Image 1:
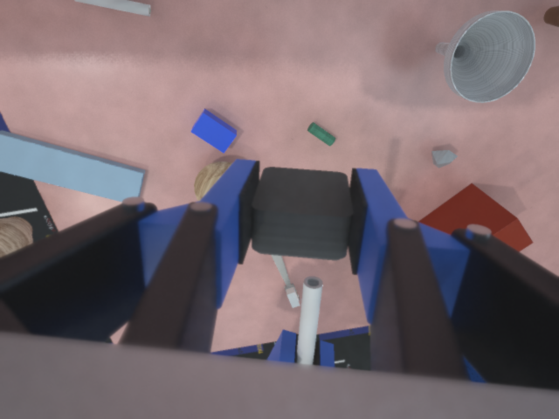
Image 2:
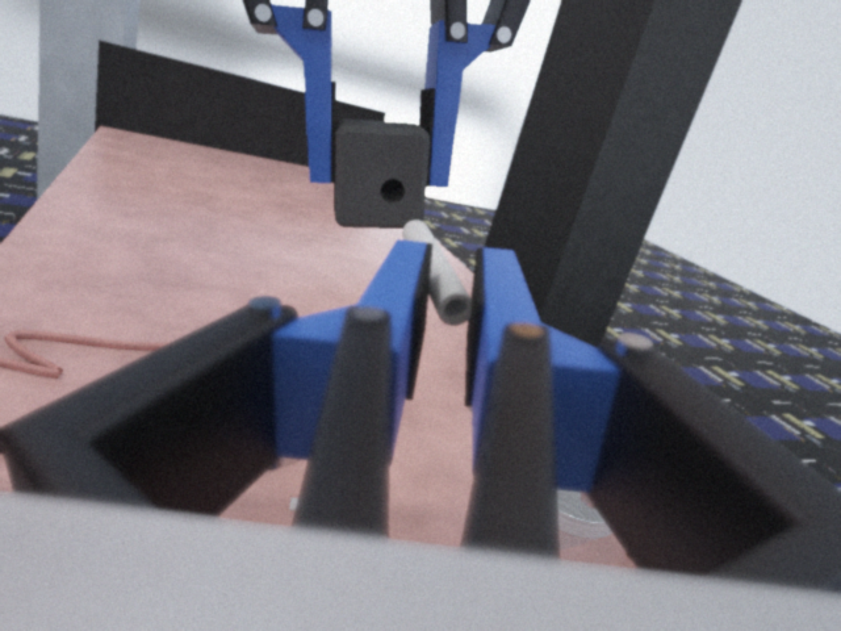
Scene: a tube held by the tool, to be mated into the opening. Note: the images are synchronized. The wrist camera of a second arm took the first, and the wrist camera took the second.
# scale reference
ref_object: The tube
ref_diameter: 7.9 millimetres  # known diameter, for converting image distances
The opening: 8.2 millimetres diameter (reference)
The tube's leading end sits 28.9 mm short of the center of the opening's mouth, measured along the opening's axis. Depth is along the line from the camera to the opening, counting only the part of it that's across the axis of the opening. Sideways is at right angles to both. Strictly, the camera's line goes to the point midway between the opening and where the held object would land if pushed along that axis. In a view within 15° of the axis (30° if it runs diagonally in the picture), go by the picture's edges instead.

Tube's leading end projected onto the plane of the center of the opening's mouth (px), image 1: [319, 221]
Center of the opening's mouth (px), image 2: [392, 191]
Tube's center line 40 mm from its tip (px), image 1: [305, 349]
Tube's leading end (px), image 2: [415, 233]
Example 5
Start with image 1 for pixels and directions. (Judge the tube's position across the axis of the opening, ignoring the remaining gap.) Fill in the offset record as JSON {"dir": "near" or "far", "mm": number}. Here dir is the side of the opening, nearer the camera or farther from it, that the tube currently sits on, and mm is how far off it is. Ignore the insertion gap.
{"dir": "far", "mm": 5.6}
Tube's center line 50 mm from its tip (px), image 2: [452, 303]
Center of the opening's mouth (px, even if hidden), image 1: [310, 228]
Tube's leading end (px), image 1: [313, 282]
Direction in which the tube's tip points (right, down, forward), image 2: [-0.17, -0.43, 0.89]
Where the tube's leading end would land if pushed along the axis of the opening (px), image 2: [401, 207]
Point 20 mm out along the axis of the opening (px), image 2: [400, 206]
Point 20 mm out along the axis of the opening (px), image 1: [306, 272]
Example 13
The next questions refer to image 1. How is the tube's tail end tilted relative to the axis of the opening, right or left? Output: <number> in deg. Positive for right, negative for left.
0
